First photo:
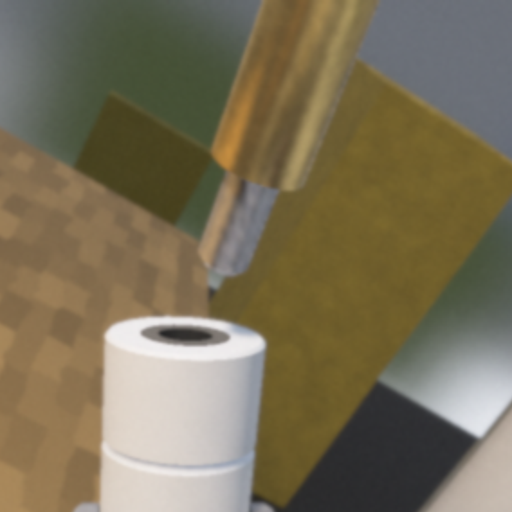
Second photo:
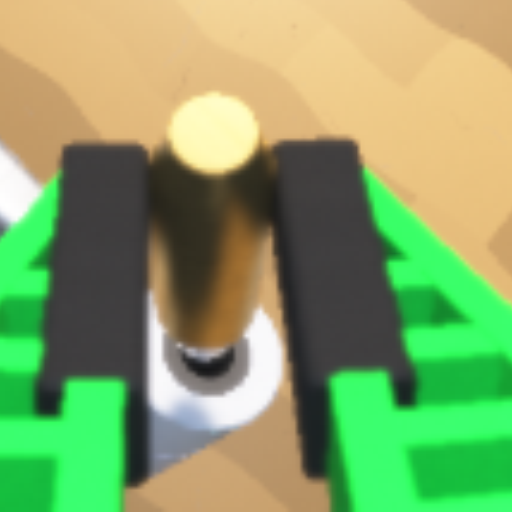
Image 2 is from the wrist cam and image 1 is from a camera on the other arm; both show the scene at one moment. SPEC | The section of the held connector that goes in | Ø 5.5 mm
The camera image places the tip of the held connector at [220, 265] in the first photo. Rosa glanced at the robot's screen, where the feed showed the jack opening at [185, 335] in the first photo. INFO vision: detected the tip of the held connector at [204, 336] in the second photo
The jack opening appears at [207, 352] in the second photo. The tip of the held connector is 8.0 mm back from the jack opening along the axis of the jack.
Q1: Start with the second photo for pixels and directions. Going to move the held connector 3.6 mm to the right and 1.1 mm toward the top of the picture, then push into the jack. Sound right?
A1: No. Swing the held connector's back end 22 degrees to the right, pivoting on its leading end. Then make that move, and slide it straight in.
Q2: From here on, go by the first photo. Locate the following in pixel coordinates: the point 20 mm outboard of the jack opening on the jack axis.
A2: [197, 140]
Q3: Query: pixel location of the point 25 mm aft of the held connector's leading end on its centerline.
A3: [315, 15]
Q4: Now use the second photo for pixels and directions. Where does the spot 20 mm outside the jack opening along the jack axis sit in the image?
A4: [288, 293]
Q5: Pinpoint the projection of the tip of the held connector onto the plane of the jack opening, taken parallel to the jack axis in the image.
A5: [174, 358]
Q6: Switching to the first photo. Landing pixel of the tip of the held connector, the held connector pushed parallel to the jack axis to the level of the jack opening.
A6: [214, 341]
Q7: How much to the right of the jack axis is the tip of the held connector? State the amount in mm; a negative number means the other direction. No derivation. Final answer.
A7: +3.2
